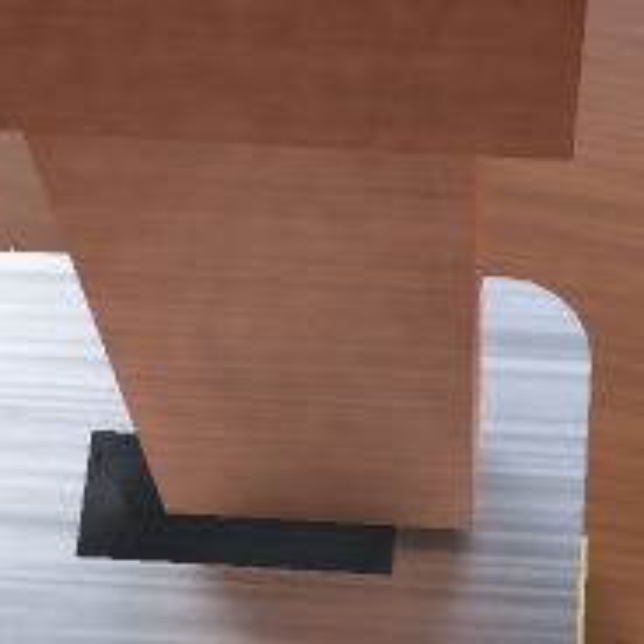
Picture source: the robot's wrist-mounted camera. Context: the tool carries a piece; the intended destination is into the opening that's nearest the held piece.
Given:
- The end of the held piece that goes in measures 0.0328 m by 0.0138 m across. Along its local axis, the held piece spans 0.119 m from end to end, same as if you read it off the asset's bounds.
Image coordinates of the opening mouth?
[240, 501]

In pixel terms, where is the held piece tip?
[324, 462]

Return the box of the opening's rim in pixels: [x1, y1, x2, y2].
[75, 430, 402, 575]

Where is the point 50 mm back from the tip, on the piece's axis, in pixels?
[274, 168]

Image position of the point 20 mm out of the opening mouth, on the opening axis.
[214, 409]

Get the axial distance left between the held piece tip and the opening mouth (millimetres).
2.2 mm

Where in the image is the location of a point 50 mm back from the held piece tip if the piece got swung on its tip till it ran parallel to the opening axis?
[274, 168]

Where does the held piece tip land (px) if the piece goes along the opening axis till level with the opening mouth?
[325, 472]

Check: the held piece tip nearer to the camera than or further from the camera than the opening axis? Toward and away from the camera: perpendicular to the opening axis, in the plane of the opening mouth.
Further

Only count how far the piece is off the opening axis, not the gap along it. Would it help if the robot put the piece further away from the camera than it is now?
No

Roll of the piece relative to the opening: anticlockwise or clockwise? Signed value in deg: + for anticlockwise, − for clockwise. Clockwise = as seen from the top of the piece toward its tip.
-0.1

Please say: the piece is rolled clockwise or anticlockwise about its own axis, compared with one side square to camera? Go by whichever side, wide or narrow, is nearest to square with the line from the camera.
Clockwise

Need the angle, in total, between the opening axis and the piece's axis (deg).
0.0°
